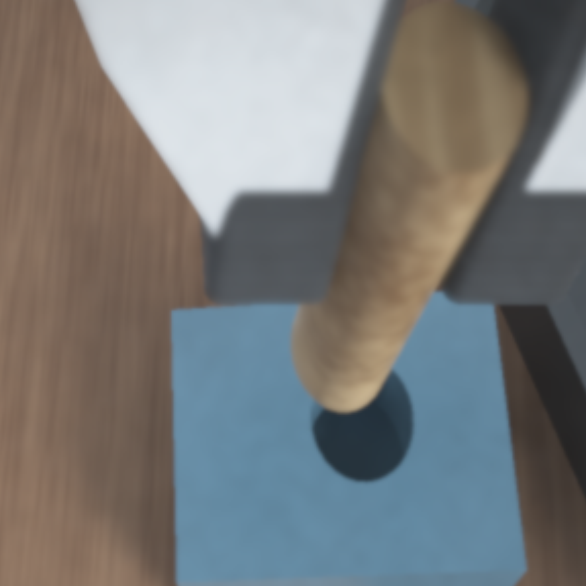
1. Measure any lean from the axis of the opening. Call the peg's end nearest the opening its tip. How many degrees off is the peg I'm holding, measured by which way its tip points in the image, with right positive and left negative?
-8°

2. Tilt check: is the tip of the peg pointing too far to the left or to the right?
left

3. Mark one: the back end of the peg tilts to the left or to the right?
right

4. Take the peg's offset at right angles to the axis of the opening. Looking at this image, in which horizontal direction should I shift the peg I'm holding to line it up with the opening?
To the right.

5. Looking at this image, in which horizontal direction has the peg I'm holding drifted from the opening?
To the left.

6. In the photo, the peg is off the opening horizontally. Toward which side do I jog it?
The right side
